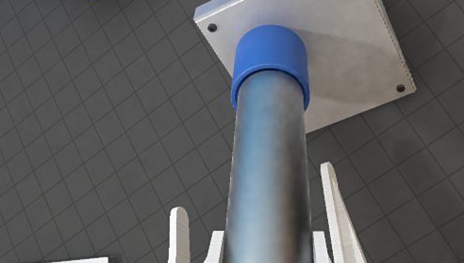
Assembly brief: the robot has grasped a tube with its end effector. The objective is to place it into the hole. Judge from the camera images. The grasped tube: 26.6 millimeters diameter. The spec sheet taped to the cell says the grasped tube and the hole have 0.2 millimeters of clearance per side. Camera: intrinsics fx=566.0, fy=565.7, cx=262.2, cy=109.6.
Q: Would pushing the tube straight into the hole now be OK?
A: Yes. It's lined up and straight, so guide it straight in.
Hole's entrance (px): [270, 97]
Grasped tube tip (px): [270, 97]
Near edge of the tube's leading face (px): [270, 70]
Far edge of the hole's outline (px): [269, 123]

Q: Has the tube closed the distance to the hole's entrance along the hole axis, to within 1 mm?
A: Yes
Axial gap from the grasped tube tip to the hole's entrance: 0.01 cm
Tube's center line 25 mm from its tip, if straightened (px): [269, 136]
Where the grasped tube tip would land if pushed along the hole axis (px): [270, 97]
